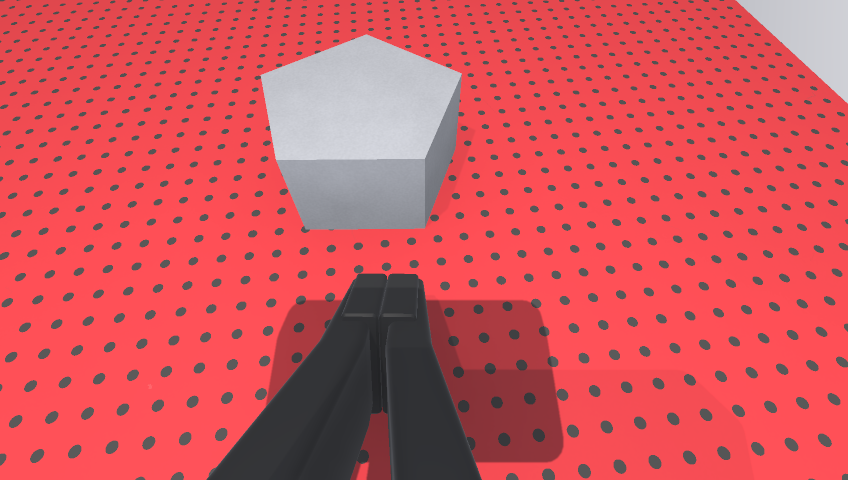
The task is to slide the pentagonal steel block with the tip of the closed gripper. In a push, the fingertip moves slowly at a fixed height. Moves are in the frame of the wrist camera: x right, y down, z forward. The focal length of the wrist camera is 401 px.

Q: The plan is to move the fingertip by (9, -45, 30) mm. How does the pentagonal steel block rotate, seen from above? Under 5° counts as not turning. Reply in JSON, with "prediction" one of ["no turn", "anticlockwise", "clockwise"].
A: {"prediction": "anticlockwise"}

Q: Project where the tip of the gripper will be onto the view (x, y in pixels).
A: (423, 169)

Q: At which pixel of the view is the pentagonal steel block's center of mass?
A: (365, 135)

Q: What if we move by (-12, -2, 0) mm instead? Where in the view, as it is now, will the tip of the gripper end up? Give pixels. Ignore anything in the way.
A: (346, 310)

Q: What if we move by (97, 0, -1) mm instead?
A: (754, 318)
